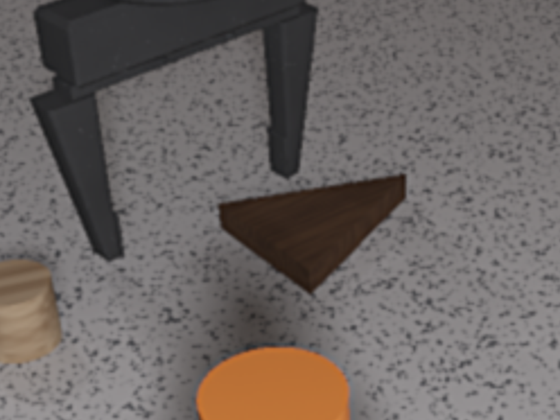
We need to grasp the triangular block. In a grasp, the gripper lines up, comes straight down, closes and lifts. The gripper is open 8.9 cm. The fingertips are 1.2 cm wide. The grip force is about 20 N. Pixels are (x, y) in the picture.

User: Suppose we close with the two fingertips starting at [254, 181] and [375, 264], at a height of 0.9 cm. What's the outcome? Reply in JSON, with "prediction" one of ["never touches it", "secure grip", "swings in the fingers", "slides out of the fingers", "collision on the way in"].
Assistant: {"prediction": "secure grip"}
